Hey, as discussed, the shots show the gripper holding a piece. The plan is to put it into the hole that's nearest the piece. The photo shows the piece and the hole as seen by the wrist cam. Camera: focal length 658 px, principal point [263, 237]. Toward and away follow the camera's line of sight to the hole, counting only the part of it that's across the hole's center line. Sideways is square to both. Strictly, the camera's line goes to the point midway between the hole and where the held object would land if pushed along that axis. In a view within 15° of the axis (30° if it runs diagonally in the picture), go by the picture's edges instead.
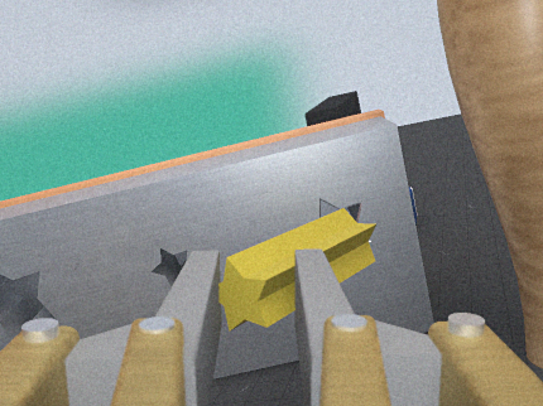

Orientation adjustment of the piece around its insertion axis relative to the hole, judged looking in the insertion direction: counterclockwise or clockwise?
counterclockwise
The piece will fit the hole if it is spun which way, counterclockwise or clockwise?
counterclockwise
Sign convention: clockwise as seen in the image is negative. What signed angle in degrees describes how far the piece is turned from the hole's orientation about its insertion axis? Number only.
-13
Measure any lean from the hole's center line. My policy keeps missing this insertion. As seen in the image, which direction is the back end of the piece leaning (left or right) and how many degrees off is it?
Left, 31 degrees
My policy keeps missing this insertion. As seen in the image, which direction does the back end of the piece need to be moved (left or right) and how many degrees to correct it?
Right, 31 degrees
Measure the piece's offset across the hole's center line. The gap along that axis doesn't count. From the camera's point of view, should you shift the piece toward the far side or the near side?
The far side
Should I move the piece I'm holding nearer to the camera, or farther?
I should move it farther.
